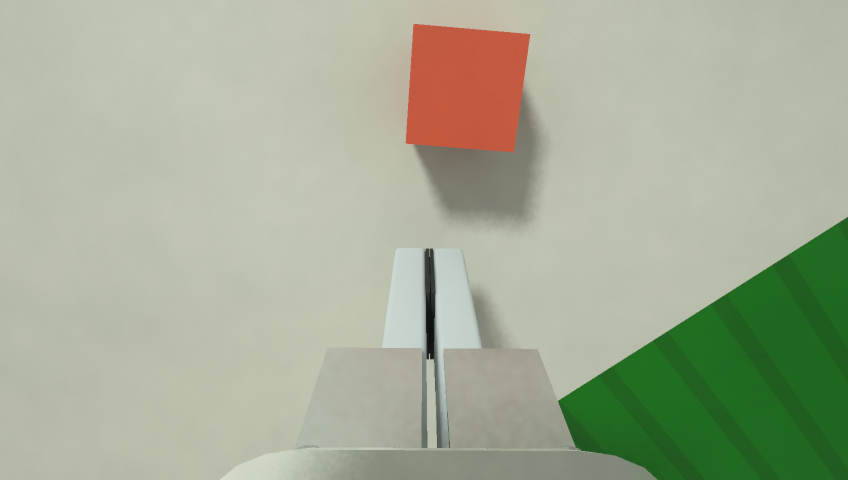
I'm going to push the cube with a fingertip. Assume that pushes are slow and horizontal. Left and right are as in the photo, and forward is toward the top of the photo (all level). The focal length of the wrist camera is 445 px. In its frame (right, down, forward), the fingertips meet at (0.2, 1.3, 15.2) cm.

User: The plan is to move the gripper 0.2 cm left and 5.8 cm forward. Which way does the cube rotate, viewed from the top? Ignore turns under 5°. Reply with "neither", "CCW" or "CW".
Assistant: CW

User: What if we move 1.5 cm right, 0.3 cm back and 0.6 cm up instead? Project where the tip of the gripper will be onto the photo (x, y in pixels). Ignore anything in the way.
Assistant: (474, 294)
